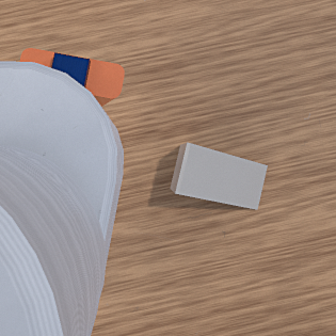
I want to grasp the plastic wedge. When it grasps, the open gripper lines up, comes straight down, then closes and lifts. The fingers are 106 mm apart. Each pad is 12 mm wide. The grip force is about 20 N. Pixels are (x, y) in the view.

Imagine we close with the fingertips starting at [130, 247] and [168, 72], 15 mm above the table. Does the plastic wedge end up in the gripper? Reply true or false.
false
